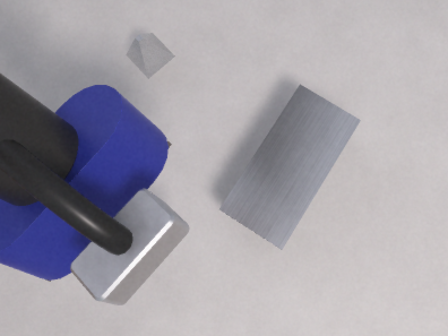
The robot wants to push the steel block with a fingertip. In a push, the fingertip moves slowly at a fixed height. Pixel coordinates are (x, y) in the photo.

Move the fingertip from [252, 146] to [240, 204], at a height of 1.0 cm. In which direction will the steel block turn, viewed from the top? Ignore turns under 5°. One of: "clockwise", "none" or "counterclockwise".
counterclockwise
